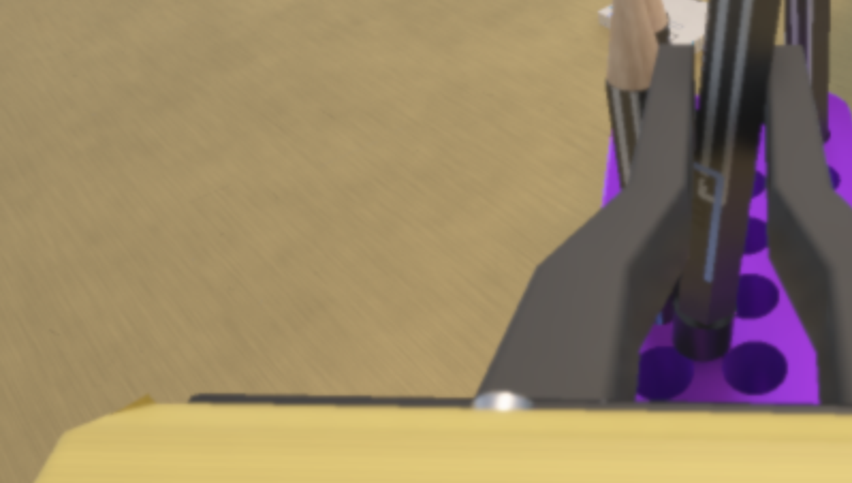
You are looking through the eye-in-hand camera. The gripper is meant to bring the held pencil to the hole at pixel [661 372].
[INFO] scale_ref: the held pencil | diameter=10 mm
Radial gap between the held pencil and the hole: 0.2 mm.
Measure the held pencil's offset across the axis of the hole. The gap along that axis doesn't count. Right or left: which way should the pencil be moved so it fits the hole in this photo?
left
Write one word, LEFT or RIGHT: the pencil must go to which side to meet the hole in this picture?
LEFT
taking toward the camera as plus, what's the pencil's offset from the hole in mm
-5 mm
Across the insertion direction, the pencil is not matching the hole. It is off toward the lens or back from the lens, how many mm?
Back from the lens, 5 mm.
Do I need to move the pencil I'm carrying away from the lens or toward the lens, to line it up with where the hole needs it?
I need to move it toward the lens.
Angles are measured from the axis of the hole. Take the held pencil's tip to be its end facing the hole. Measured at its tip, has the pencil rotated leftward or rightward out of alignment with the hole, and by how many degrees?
Leftward, 8.2°
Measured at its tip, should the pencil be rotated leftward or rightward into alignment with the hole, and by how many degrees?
Rightward, 8.2°
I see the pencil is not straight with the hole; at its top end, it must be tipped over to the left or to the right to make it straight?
It must be tipped to the left.
